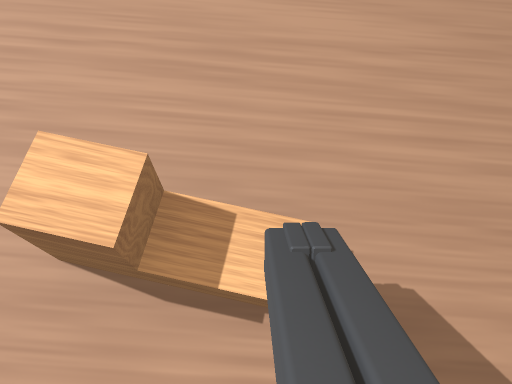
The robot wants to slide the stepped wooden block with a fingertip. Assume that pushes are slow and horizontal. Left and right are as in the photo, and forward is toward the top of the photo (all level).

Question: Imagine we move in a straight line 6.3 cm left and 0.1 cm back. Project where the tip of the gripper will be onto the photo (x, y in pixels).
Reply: (104, 252)

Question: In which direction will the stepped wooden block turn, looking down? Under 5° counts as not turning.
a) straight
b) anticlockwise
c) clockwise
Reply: c

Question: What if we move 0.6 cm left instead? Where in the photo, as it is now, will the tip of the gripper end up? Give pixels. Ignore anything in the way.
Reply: (280, 249)

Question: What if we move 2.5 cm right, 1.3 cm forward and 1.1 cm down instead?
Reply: (364, 224)

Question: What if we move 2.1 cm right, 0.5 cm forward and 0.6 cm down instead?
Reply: (357, 240)
